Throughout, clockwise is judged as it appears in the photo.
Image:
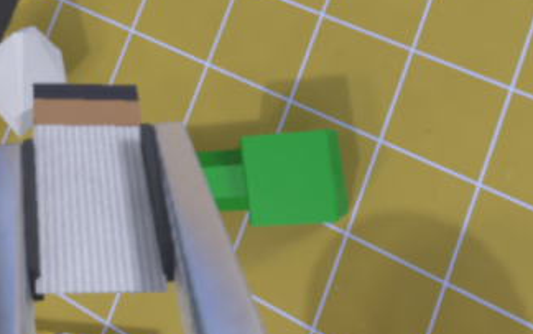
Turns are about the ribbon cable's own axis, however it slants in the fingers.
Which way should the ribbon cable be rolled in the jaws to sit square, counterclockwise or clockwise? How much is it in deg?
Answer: counterclockwise, 11°
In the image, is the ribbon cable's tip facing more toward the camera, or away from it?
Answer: away
